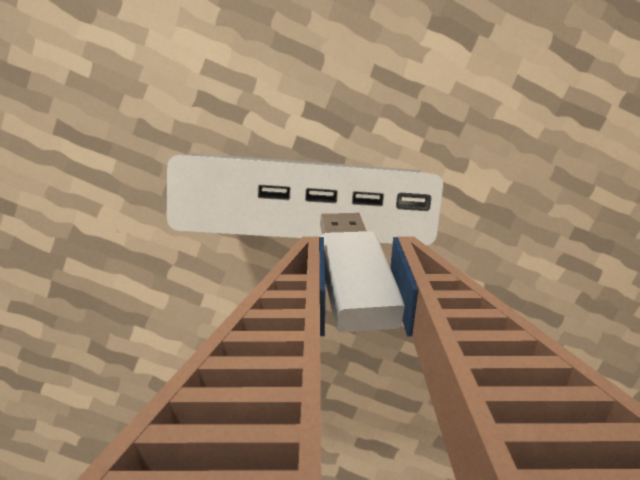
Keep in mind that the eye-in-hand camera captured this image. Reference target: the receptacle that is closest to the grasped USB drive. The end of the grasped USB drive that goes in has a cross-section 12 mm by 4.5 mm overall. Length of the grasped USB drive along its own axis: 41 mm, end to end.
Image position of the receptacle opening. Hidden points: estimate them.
[321, 195]
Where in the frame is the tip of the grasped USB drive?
[339, 218]
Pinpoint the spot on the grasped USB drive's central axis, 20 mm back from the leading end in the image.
[352, 261]
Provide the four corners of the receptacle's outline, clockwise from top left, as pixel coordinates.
[306, 188], [337, 190], [336, 202], [305, 200]
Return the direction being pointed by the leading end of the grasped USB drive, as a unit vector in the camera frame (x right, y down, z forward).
[-0.14, -0.60, 0.79]
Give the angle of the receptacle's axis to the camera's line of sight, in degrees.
6
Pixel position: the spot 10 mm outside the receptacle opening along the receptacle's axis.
[323, 197]
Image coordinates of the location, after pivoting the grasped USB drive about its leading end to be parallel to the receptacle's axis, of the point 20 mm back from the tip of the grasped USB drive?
[348, 229]
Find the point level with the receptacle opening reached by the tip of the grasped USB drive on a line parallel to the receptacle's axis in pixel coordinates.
[328, 204]
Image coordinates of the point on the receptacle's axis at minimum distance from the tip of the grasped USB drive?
[330, 206]
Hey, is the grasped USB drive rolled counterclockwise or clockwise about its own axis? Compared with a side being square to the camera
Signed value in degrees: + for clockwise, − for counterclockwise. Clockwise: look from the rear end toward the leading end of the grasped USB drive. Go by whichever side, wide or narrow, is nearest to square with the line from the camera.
19
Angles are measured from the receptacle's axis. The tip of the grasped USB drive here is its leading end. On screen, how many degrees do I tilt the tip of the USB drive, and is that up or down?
26°, down
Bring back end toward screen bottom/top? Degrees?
Toward screen top, 26°
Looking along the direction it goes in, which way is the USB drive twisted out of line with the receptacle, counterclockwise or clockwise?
It's twisted 4° counterclockwise out of line.
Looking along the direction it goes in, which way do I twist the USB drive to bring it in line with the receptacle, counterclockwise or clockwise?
Twist it 4° clockwise.
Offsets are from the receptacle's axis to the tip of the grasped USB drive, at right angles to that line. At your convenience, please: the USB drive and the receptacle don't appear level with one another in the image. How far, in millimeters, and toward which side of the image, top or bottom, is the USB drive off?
Toward the bottom, 4 mm
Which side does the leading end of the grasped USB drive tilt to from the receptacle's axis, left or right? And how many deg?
5 degrees left
